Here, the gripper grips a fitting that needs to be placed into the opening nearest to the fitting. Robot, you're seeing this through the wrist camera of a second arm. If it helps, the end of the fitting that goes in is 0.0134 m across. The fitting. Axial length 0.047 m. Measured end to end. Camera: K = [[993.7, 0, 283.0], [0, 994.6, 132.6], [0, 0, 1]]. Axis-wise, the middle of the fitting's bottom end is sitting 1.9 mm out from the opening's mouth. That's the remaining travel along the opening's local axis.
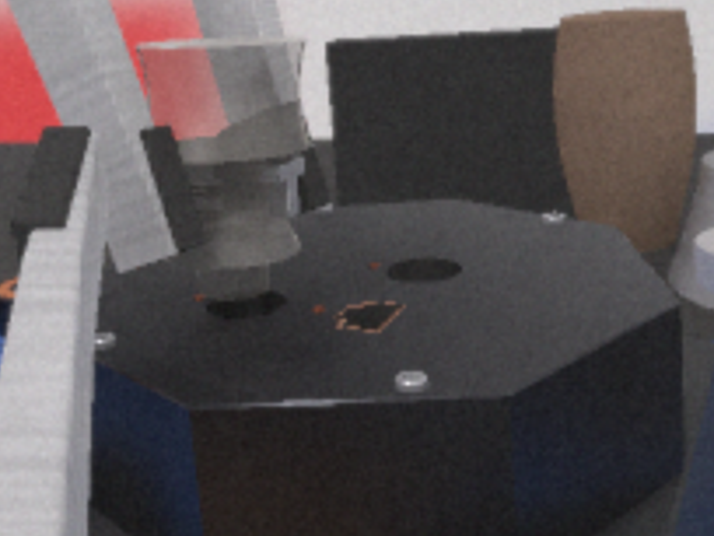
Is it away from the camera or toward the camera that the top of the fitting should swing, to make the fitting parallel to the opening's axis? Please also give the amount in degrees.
Toward, 1°

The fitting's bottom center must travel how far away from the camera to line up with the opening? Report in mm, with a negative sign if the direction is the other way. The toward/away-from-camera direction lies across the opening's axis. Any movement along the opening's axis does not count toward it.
-3

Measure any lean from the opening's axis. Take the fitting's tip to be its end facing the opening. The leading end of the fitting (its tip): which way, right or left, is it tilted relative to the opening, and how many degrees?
Left, 3°

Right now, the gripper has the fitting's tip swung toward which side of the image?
Left

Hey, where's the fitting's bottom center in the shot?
[232, 290]

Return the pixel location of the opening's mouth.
[246, 303]

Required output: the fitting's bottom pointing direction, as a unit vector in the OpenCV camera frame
[0.04, 0.99, 0.15]

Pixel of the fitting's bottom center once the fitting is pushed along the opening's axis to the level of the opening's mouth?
[233, 299]

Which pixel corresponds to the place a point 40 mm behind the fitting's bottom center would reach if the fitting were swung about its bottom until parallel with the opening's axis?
[211, 81]
